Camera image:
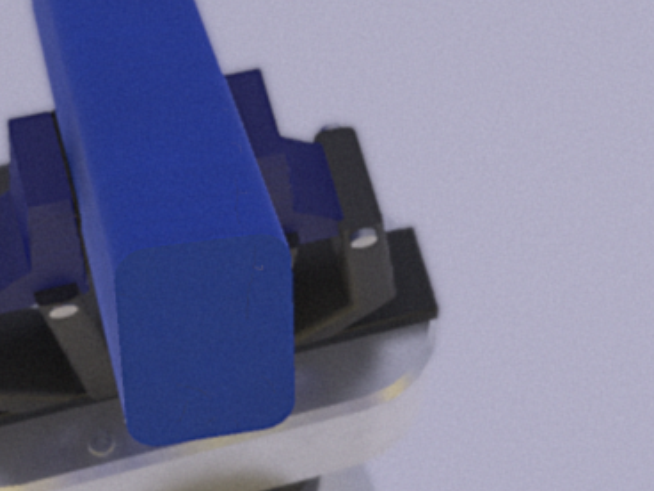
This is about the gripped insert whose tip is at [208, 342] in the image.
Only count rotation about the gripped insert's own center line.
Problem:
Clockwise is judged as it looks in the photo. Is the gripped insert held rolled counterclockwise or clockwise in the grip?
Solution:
clockwise
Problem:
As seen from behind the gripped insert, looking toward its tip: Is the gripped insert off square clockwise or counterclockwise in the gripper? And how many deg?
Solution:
counterclockwise, 6°
